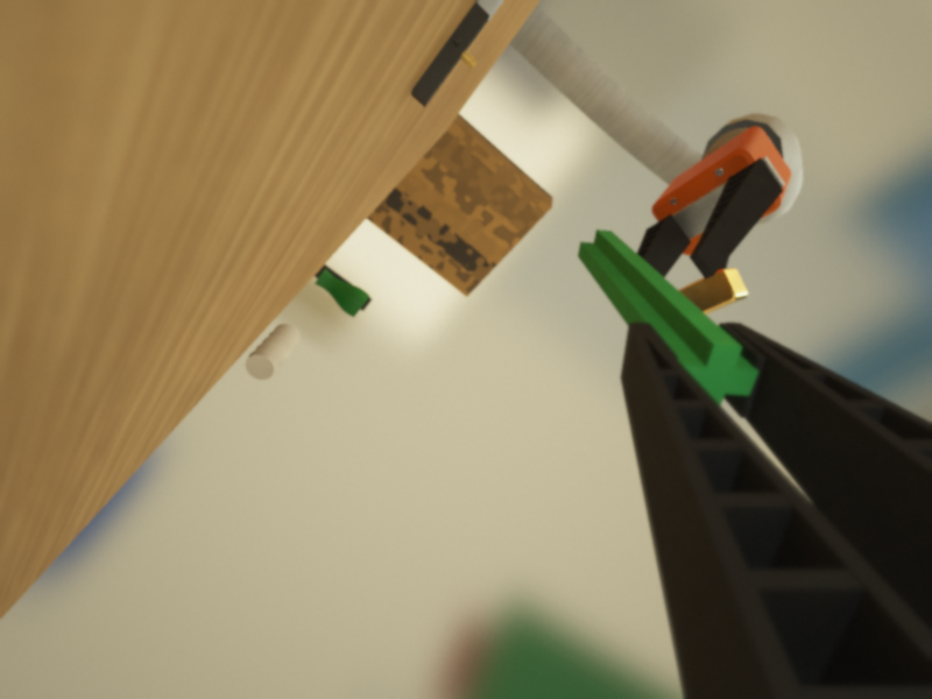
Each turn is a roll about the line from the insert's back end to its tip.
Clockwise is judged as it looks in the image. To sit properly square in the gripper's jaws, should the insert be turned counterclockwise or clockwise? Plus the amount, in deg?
counterclockwise, 5.0°
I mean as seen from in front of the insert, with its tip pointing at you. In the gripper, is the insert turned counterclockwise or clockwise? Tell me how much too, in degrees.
counterclockwise, 5.0°
